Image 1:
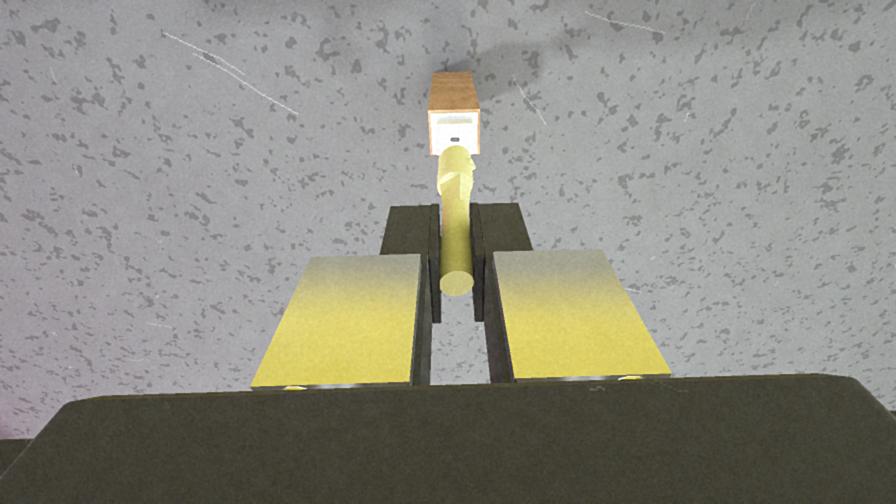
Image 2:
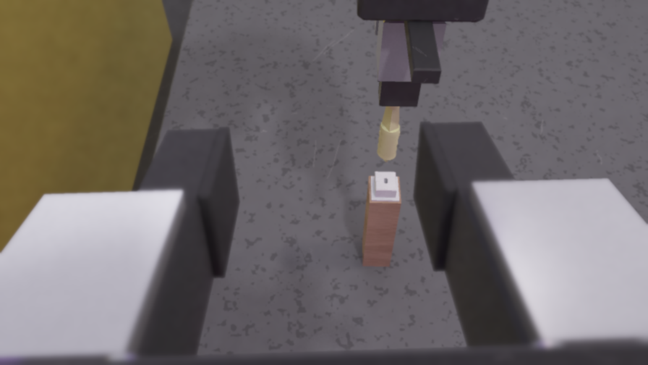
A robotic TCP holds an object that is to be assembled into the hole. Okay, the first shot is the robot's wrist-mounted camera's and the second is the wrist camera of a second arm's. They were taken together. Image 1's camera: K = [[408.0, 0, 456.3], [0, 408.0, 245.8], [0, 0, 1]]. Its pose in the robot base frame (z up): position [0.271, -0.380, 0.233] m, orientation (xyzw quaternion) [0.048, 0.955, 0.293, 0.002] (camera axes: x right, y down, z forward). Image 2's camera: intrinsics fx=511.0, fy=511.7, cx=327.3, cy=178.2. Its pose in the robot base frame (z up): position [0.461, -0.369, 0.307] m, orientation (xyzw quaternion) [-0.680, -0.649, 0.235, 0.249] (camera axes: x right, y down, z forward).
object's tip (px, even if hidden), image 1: [454, 152]
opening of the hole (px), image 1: [455, 139]
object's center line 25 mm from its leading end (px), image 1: [455, 184]
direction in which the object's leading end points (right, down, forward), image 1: [-0.01, -0.56, 0.83]
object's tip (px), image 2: [385, 159]
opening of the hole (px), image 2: [385, 180]
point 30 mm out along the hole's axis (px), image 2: [390, 144]
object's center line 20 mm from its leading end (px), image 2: [389, 134]
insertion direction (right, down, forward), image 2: [0.00, 0.64, 0.77]
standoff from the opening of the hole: 18 mm
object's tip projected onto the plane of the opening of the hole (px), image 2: [382, 181]
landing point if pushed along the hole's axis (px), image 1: [453, 134]
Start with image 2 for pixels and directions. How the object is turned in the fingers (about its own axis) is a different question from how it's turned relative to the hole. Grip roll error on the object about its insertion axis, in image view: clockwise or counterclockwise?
counterclockwise
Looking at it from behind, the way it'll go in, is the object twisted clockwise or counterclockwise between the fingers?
counterclockwise
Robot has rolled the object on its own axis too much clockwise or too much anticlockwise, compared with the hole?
anticlockwise
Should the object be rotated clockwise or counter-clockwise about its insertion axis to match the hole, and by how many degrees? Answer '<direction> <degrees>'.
clockwise 30
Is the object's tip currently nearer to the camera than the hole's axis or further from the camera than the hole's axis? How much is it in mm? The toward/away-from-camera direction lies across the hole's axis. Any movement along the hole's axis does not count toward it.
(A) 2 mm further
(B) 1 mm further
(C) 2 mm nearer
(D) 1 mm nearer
D
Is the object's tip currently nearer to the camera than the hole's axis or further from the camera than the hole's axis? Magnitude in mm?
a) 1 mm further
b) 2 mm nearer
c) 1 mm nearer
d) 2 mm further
c
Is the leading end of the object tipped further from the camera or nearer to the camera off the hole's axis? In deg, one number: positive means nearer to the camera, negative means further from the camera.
-1
